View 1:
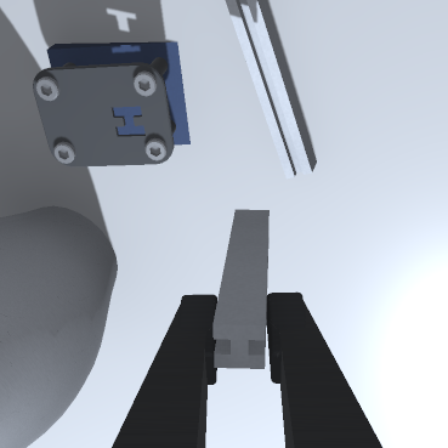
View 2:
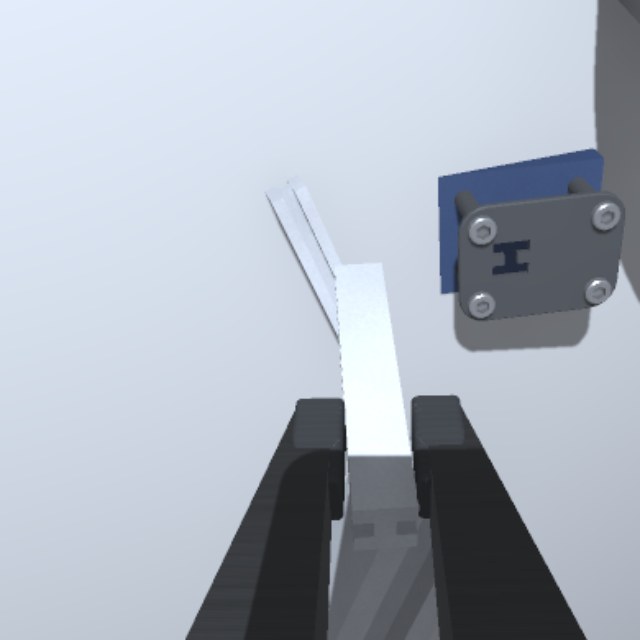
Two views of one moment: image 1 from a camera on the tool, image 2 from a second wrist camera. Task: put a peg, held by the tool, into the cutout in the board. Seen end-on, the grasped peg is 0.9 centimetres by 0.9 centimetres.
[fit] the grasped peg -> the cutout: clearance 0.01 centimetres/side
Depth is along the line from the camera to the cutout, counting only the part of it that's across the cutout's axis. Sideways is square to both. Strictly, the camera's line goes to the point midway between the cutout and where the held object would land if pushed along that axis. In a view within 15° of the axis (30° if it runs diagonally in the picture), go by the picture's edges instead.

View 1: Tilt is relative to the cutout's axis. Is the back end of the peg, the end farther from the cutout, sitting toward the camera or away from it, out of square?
Toward the camera
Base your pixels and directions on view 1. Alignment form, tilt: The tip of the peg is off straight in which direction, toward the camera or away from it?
The tip is off straight by 8° away from the camera.
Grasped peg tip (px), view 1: (252, 225)
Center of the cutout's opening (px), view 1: (128, 121)
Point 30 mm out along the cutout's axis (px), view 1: (100, 159)
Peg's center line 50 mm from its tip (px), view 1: (242, 320)
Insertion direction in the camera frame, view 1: [0.10, -0.59, 0.80]
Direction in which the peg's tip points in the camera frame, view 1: [0.06, -0.47, 0.88]
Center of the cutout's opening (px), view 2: (511, 259)
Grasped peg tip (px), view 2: (358, 283)
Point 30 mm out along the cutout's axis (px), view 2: (547, 316)
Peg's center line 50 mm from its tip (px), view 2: (379, 478)
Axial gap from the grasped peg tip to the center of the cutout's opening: 37.5 mm
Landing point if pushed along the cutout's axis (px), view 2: (342, 213)
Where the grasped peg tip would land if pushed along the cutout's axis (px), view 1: (261, 168)
